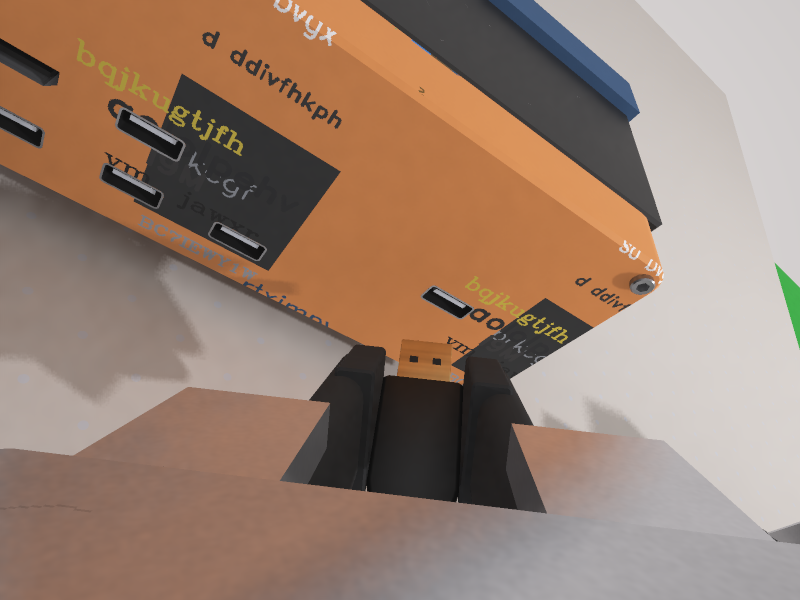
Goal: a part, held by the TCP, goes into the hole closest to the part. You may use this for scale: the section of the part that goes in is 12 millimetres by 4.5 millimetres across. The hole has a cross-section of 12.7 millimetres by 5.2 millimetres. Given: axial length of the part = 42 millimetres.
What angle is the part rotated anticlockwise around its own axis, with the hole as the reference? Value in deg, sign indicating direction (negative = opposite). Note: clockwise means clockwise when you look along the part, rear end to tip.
33

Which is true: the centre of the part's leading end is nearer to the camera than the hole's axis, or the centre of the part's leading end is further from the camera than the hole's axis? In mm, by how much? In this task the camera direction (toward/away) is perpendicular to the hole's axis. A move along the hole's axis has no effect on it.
0 mm

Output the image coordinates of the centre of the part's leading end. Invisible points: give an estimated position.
(426, 346)

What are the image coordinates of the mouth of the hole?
(447, 302)

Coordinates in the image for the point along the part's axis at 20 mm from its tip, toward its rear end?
(419, 420)

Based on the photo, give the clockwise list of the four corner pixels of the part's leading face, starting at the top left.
(401, 338), (452, 343), (450, 355), (401, 349)

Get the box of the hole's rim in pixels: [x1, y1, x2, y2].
[421, 286, 473, 318]

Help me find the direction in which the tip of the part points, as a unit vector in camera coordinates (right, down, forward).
[0.11, -0.73, 0.67]

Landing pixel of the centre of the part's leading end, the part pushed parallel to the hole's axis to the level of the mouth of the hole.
(431, 302)
